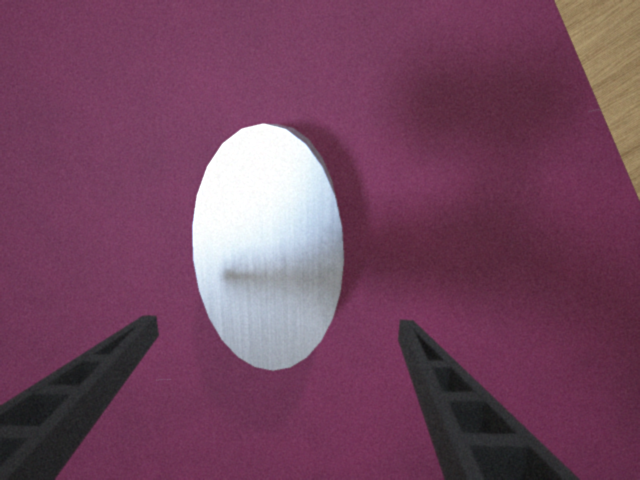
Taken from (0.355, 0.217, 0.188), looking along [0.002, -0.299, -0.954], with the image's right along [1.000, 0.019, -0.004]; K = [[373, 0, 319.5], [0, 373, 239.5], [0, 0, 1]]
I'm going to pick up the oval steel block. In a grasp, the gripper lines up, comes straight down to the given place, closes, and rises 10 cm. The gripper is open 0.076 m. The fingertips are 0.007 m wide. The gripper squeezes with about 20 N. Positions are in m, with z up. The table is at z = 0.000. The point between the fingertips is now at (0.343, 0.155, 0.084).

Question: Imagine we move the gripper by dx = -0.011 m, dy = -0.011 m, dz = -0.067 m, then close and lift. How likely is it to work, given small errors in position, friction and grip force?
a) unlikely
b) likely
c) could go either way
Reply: c

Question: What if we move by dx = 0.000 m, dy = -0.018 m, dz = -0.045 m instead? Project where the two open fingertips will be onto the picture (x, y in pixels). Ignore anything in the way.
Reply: (204, 308) and (375, 311)

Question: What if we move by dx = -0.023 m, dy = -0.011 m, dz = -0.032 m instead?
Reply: (136, 307) and (324, 310)
